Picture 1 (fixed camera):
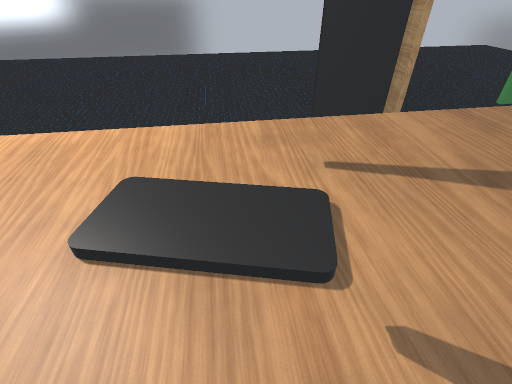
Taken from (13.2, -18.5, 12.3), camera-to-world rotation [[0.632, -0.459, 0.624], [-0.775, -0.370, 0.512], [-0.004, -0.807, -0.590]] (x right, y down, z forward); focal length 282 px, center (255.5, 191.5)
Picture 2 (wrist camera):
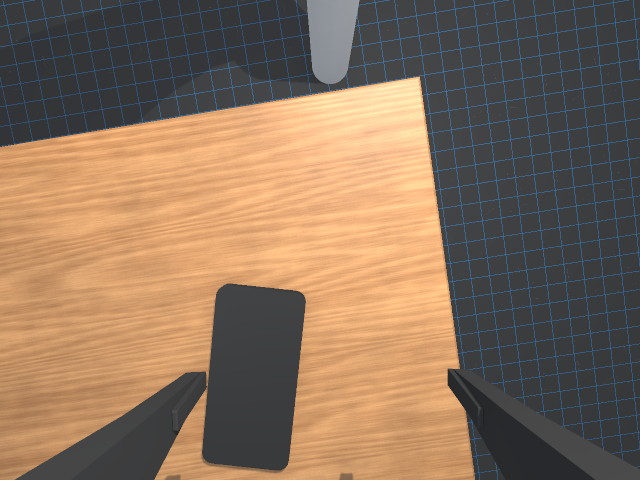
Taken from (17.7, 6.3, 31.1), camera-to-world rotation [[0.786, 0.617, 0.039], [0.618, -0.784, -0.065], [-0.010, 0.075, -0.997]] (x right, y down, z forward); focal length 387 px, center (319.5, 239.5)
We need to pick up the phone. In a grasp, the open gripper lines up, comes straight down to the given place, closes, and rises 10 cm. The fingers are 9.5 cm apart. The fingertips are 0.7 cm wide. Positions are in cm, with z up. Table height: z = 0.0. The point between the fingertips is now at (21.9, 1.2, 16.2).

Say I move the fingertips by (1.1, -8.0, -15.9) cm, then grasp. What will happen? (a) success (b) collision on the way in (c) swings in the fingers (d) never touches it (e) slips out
b

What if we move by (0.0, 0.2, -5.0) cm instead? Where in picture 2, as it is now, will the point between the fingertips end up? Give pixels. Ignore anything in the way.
(328, 334)

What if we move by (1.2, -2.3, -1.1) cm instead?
(314, 424)

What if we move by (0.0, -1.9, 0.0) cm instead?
(297, 413)

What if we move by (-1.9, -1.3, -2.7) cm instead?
(276, 348)

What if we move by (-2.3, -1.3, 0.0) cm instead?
(259, 368)

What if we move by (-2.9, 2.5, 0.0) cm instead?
(307, 283)

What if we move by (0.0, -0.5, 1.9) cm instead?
(317, 411)

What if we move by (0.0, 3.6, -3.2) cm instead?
(372, 291)
